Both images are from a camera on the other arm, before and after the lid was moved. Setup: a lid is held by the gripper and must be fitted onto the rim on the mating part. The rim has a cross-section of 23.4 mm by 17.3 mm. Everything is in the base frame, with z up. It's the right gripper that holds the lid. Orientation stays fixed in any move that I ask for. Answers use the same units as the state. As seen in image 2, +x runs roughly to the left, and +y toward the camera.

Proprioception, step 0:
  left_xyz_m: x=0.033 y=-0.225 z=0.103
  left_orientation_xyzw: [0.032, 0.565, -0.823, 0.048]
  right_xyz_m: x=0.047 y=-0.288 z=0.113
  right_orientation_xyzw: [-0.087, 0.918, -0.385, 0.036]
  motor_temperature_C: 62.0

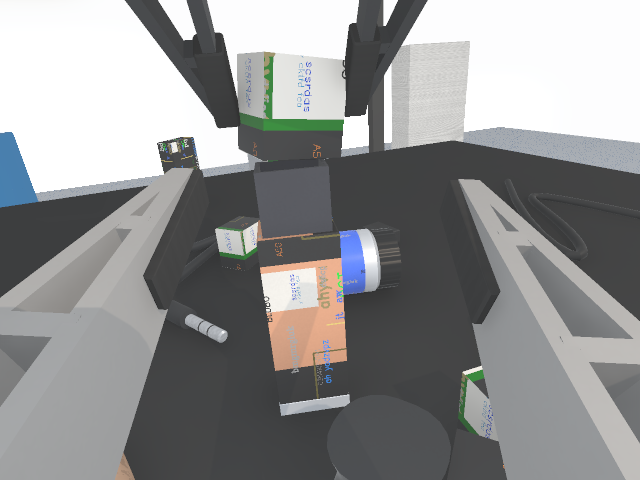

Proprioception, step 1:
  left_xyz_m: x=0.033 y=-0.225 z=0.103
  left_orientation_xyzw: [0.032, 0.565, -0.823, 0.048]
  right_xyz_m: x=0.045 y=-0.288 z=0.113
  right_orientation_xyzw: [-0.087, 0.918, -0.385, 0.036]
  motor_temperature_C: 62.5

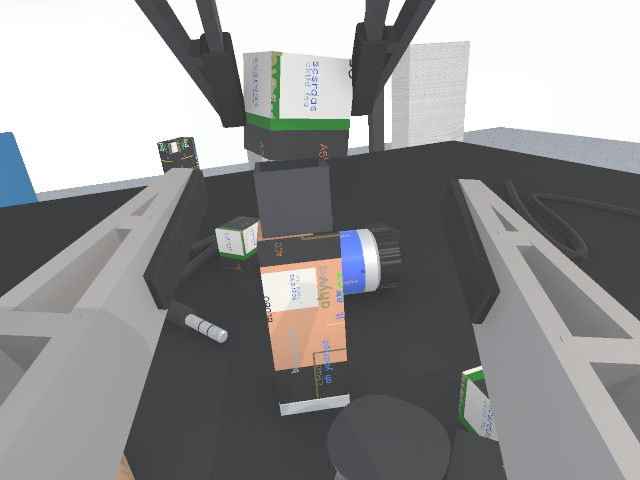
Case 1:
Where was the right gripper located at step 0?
x=0.047 y=-0.288 z=0.113
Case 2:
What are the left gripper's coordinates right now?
x=0.033 y=-0.225 z=0.103
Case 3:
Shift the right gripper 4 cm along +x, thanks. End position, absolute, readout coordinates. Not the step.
x=0.085 y=-0.288 z=0.113
